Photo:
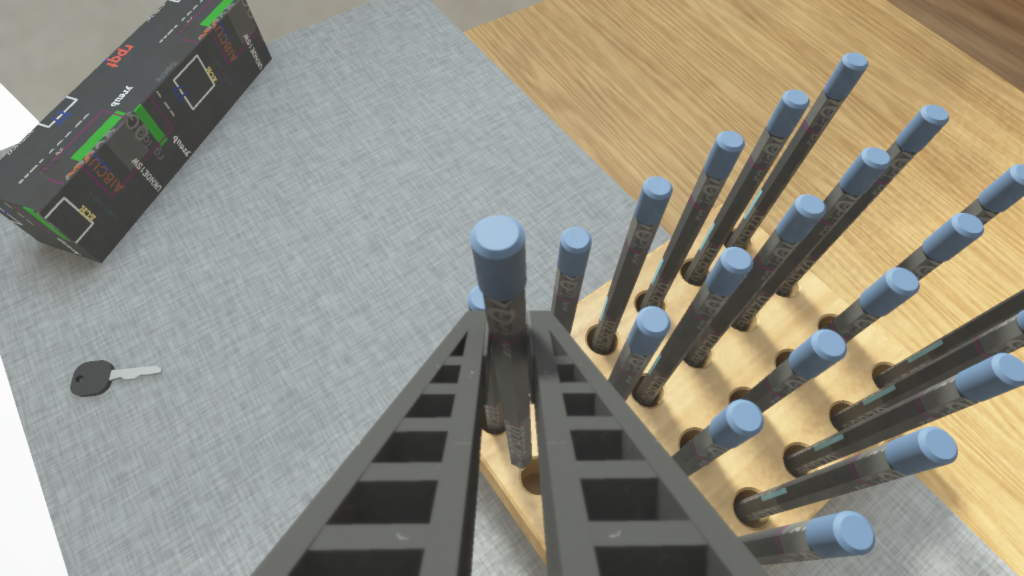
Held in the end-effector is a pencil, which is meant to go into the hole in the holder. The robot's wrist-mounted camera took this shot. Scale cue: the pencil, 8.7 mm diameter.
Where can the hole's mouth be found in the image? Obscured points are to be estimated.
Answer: [538, 476]
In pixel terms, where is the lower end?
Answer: [522, 469]
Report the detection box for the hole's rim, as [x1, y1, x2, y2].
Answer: [520, 458, 556, 494]
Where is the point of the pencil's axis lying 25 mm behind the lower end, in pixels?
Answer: [520, 450]
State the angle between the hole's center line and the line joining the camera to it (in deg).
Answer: 10
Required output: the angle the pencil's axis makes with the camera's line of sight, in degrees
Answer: 14
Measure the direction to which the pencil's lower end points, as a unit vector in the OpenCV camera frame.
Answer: [0.03, 0.52, 0.85]
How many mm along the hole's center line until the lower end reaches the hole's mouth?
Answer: Unclear when looking along the axis: about 11 to 35 mm. A side view would help.
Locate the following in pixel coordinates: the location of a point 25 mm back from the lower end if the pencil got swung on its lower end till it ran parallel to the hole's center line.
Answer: [523, 454]
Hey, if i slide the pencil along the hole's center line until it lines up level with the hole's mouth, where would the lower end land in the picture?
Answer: [521, 478]
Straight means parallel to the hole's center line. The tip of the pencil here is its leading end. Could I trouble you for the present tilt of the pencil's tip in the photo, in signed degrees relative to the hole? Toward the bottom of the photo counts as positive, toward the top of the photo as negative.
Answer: +3°
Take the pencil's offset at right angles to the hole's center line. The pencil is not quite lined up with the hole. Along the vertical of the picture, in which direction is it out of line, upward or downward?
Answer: Downward
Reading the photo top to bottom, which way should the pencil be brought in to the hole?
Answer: Toward the top
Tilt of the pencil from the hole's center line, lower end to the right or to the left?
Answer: right
